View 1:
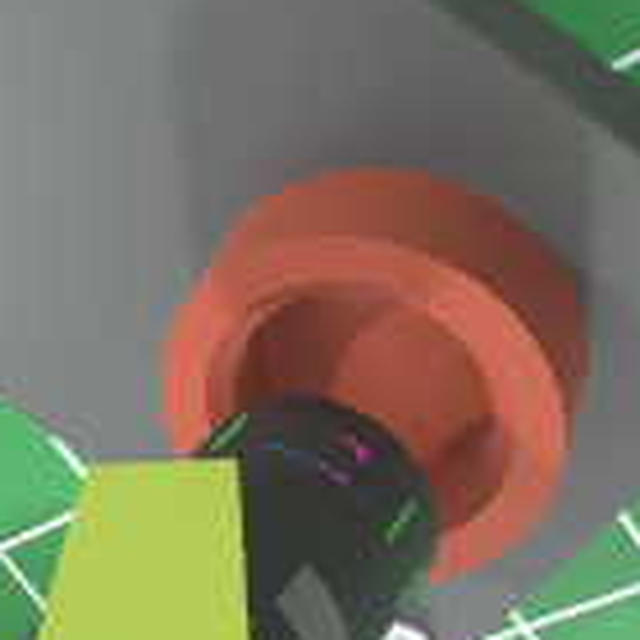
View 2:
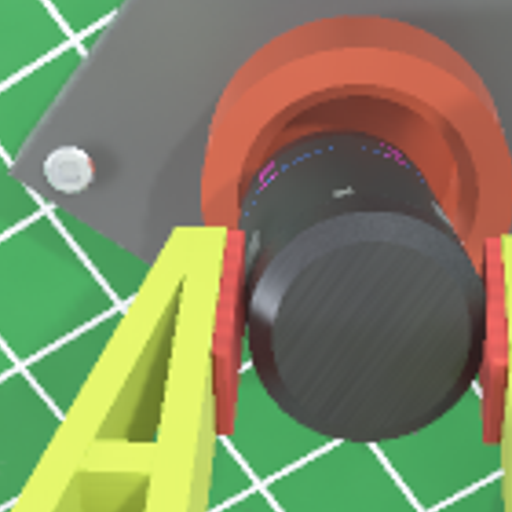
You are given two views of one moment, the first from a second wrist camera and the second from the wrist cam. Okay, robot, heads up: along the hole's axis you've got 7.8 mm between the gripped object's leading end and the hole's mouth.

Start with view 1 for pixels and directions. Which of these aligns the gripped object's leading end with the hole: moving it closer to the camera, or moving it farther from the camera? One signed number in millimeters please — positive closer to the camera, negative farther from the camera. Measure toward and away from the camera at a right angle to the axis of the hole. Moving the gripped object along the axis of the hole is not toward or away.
3
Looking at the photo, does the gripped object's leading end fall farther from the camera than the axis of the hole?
yes
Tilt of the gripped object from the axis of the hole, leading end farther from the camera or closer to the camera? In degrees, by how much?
farther, 1°
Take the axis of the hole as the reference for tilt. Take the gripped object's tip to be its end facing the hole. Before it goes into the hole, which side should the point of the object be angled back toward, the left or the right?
It should be angled back toward the left.
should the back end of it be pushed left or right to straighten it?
right
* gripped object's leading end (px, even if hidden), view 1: [326, 495]
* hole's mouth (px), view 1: [356, 419]
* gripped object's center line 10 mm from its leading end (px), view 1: [277, 557]
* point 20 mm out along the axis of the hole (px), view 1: [292, 559]
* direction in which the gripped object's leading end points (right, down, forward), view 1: [0.46, -0.48, 0.75]
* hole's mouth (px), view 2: [358, 197]
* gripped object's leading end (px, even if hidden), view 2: [336, 221]
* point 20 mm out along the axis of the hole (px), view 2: [363, 276]
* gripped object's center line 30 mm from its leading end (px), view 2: [364, 313]
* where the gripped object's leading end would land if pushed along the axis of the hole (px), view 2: [335, 192]
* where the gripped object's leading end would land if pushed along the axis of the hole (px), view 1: [349, 443]
